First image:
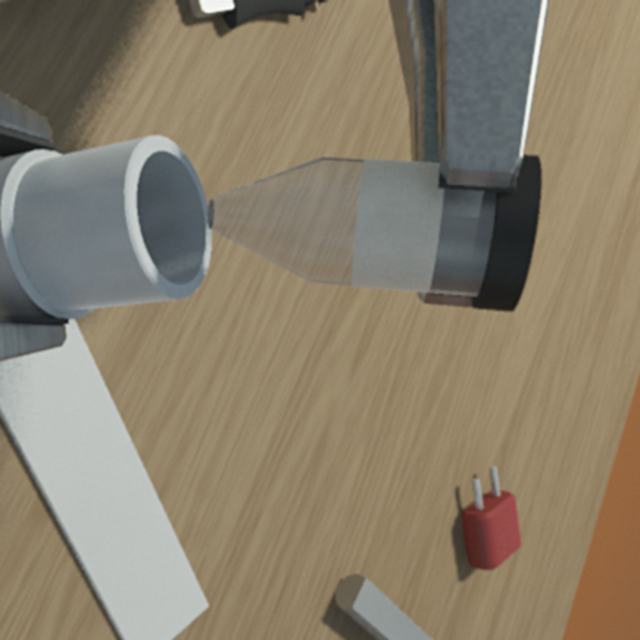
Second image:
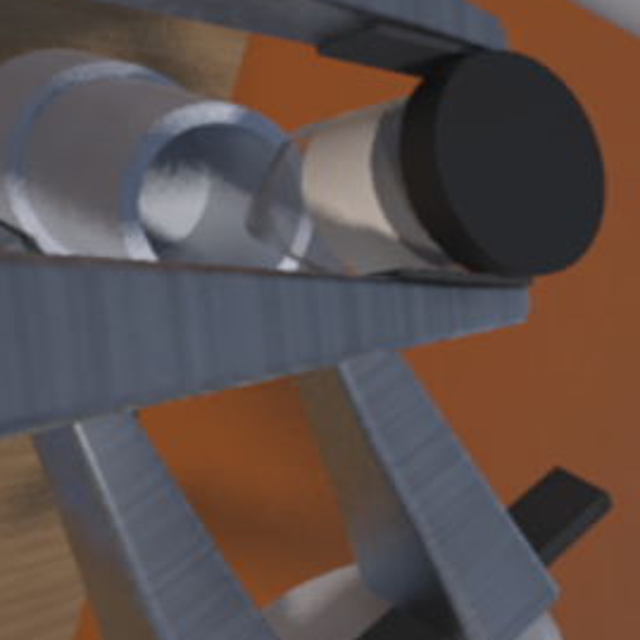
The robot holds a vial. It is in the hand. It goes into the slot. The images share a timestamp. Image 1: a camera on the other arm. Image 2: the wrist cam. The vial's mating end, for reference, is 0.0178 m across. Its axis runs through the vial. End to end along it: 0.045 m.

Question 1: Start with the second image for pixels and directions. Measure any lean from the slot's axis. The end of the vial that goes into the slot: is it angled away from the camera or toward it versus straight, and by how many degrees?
Away from the camera, 6°
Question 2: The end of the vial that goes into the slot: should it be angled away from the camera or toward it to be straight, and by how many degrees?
Toward the camera, 6°
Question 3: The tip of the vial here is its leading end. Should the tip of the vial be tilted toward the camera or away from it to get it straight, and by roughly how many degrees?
Toward the camera, 6°
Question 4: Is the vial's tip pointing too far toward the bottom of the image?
Yes
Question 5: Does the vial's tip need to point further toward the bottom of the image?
No
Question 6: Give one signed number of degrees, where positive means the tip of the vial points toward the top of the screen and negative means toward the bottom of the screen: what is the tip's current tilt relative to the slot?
-18
